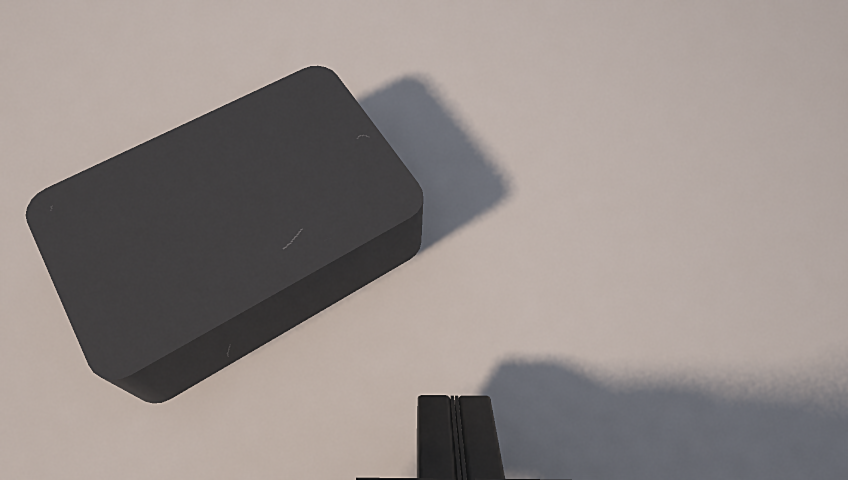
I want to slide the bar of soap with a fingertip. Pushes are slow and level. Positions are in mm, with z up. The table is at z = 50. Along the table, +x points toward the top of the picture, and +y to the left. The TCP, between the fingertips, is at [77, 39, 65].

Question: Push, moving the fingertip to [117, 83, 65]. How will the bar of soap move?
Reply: It slides along with almost no turn.

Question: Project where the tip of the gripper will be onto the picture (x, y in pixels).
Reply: [274, 258]

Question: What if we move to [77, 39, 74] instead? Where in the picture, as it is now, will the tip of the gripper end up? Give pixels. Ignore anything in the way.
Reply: [455, 413]

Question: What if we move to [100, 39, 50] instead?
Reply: [447, 342]
